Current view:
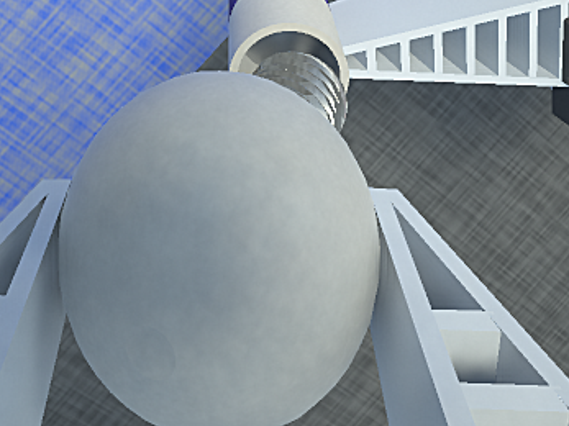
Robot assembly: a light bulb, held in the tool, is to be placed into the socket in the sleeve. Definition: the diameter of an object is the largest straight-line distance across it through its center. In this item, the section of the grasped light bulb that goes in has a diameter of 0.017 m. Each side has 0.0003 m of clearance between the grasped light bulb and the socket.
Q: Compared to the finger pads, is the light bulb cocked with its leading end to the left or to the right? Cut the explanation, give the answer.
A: right

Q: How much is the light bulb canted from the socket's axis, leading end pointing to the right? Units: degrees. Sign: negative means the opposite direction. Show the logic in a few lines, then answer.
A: Leading end at (298, 97)
50 mm back along its center line: (179, 303)
If it were straight, that would be at (348, 389)
The difference has a component of 154.7 px to the left
At about 9.99 px/mm, that's 154.7 / 9.99 = 15.5 mm
Its rear end leans asin(15.5 / 50) = 18° that way, so its leading end points to the right
So: 18

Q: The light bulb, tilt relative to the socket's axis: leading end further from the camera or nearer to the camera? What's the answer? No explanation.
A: further

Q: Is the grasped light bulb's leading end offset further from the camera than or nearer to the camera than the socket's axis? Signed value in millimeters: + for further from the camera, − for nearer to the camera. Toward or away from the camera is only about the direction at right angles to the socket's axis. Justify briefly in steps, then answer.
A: Leading end at (298, 97), socket at (288, 77)
Gap along the axis ≈ 3.3 mm
Pushed straight in, it lands at (296, 86)
Its miss has a component of 9.8 px further from the camera
Scale that way ≈ 5.23 px/mm
Offset = 9.8 / 5.23 = 1.9 mm
So: 1.9

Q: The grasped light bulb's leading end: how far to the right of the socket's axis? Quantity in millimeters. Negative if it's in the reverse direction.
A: 1.0

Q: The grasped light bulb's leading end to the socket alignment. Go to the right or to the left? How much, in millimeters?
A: 1.0 mm left
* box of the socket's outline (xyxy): [237, 31, 340, 123]
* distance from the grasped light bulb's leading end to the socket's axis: 2.1 mm
